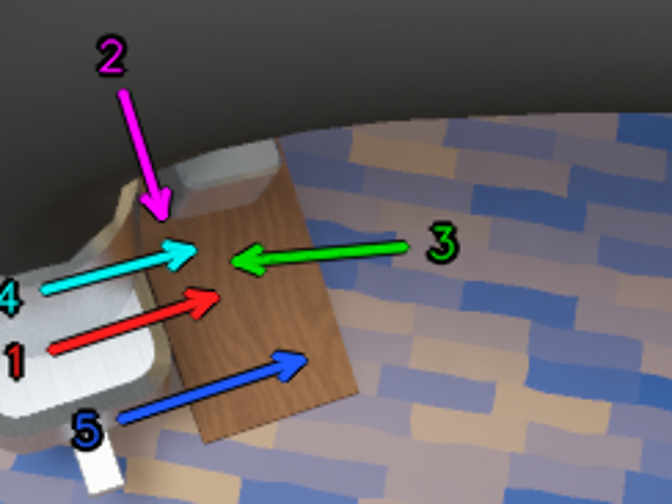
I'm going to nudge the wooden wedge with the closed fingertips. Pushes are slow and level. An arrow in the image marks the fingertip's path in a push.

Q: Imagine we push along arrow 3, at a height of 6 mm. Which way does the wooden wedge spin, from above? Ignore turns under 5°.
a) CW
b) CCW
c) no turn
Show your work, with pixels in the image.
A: The push goes from (404, 247) to (237, 261).
In the image, it goes mostly left.
The center of mass is at (227, 260).
The push's line passes through the center of mass.
Pushing left, through the center of mass, slides it with almost no turn.
Answer: c
